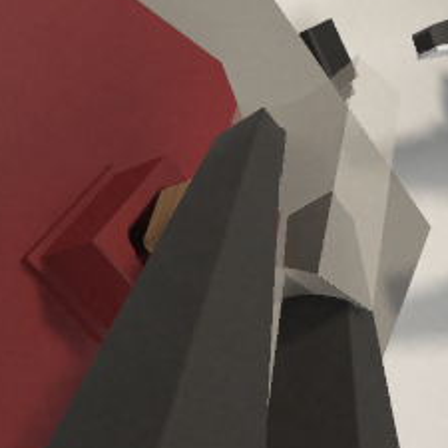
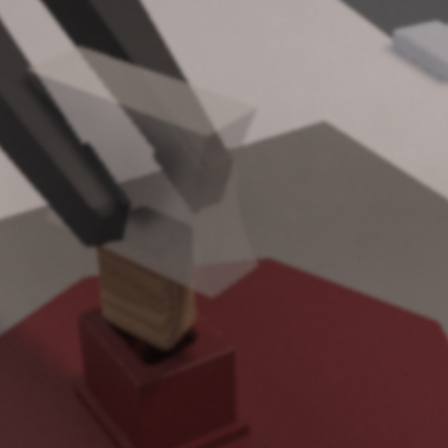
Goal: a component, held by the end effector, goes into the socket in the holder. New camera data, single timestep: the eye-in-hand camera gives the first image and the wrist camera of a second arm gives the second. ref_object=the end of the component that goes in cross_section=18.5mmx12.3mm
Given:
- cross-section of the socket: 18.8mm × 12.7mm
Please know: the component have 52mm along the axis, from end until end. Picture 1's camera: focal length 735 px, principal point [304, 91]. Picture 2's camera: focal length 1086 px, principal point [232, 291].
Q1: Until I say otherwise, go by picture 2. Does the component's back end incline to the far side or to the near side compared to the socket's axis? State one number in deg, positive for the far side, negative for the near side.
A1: 0
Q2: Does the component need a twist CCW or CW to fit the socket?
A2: It needs a 19° twist CW.
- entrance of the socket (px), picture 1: [165, 232]
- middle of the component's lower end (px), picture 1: [172, 229]
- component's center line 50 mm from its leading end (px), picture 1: [357, 174]
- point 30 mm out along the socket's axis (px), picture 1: [264, 202]
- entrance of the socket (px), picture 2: [154, 329]
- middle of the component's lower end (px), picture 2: [153, 320]
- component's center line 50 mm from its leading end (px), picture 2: [138, 95]
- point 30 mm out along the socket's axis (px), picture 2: [145, 204]
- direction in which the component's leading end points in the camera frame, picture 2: [0.01, 0.82, 0.58]
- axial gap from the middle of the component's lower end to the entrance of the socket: 2 mm
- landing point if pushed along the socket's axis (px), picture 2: [154, 330]
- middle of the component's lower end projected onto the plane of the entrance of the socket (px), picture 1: [165, 231]
